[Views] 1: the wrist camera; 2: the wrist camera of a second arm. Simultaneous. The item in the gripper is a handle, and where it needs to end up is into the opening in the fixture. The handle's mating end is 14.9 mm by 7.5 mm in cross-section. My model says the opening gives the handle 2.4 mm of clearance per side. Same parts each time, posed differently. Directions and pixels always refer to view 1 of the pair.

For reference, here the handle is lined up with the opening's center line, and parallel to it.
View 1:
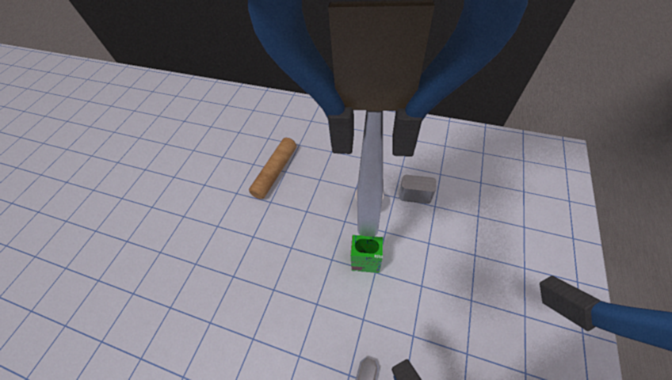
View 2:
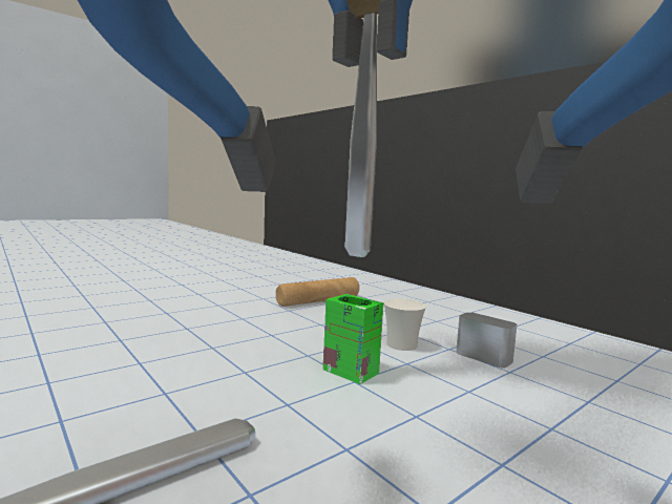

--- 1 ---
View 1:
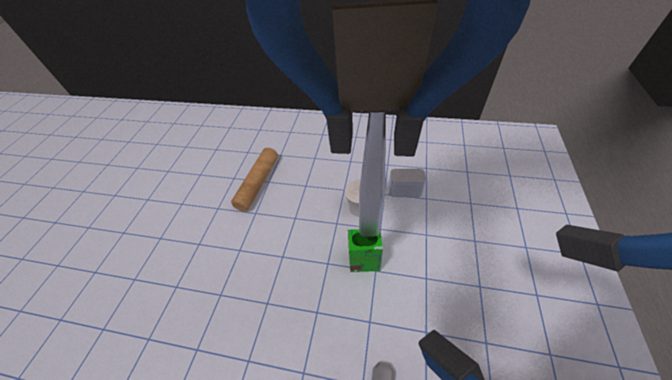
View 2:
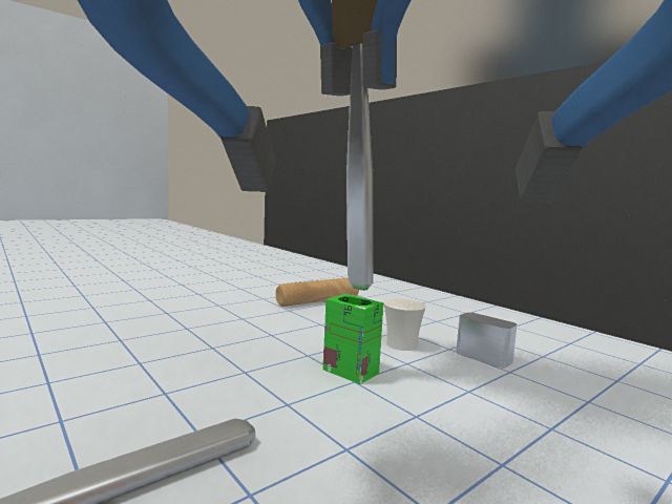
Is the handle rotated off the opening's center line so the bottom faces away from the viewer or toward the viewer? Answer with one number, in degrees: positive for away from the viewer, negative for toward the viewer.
6

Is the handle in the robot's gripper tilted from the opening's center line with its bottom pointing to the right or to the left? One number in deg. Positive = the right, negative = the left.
-1

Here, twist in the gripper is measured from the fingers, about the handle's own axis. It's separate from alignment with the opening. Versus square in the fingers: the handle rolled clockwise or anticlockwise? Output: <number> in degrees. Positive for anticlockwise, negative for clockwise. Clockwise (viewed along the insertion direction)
5
